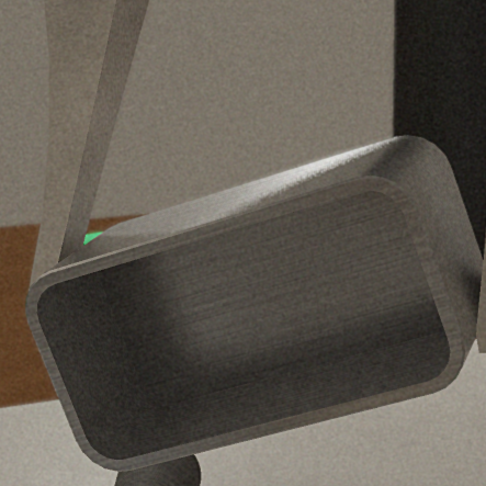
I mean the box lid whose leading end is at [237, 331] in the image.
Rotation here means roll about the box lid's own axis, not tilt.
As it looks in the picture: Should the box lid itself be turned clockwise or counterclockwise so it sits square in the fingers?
Clockwise
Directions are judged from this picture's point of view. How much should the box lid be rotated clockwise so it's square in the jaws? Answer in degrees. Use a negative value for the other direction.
+20
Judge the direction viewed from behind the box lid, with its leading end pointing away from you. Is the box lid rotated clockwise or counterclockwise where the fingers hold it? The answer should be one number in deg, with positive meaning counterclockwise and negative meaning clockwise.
-20
